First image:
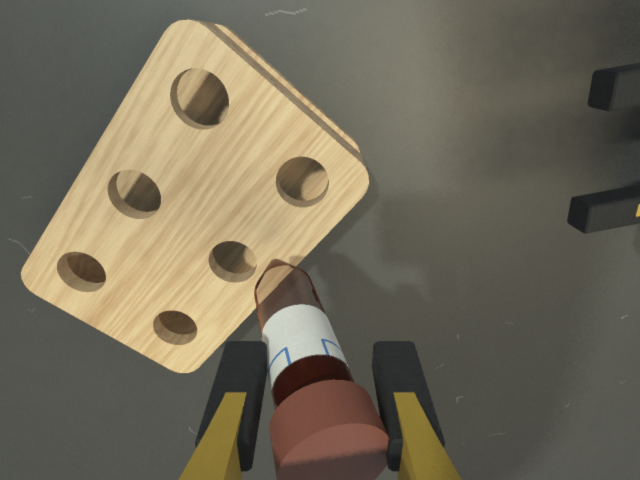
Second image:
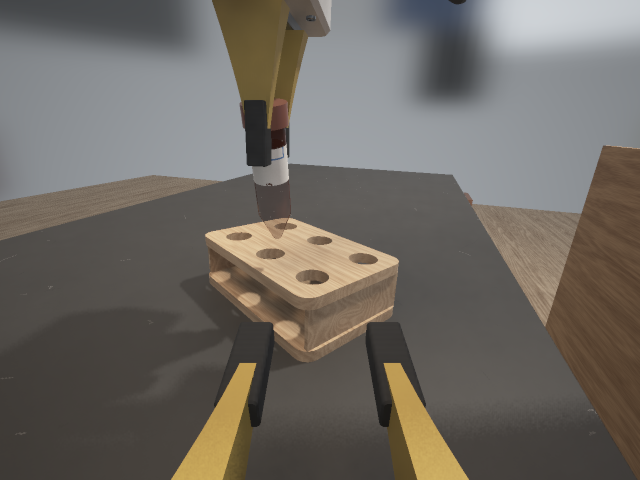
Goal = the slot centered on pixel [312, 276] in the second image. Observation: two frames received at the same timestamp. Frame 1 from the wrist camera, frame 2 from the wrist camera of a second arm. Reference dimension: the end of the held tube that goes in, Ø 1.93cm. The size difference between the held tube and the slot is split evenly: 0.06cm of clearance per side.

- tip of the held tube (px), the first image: x=275, y=264
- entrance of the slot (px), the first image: x=302, y=182
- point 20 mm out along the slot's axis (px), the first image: x=299, y=201
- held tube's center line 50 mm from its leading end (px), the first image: x=305, y=362
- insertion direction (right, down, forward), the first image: [0.00, -0.45, 0.89]
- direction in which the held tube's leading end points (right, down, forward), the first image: [-0.25, -0.44, 0.86]
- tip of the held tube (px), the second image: x=277, y=236
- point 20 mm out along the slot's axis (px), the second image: x=313, y=246
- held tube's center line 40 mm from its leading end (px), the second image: x=271, y=176
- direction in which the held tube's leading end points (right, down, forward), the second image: [0.01, 0.83, 0.56]
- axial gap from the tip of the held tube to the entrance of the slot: 20.6 mm
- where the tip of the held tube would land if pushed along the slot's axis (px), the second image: x=277, y=267
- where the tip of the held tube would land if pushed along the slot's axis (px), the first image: x=280, y=238
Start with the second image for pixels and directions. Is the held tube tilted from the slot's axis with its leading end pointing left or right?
right
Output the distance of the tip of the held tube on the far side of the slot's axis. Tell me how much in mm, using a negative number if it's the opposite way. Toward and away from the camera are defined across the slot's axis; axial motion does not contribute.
14.2
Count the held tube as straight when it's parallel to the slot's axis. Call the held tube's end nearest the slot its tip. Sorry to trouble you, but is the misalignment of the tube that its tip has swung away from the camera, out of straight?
Yes
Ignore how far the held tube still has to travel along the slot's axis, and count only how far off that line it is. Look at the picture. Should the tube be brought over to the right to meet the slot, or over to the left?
right
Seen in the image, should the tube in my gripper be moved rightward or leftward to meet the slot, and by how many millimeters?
Rightward, 21.5 mm
